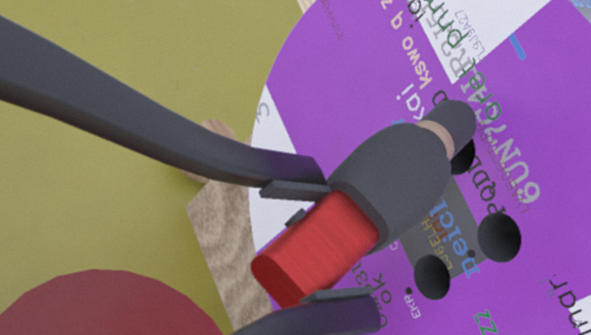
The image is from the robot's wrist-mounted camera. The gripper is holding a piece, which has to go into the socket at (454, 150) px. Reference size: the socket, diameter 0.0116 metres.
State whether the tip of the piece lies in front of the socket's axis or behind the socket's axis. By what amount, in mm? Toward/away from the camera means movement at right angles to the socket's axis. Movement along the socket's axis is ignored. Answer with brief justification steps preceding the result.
Leading end at [460, 116], socket at [454, 150]
Gap along the axis ≈ 4.6 mm
Pushed straight in, it lands at [472, 115]
Its miss has a component of 19.7 px toward the viewer
Scale that way ≈ 3.6 px/mm
Offset = 19.7 / 3.6 = 5.5 mm
=> 5.5 mm in front
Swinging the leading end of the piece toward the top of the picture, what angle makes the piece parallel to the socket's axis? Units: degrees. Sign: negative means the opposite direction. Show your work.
Leading end at [460, 116]
50 mm back along its center line: [332, 237]
If it were straight, that would be at [287, 127]
The difference has a component of 113.7 px toward the bottom of the picture
At about 5.67 px/mm, that's 113.7 / 5.67 = 20.1 mm
Its rear end leans asin(20.1 / 50) = 24° that way, so its leading end points toward the top of the picture
=> -24
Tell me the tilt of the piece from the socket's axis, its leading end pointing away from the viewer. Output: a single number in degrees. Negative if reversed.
5
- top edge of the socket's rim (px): [453, 125]
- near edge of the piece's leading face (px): [475, 114]
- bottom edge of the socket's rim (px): [456, 175]
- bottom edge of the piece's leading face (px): [464, 131]
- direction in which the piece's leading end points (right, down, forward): [0.58, -0.54, 0.61]
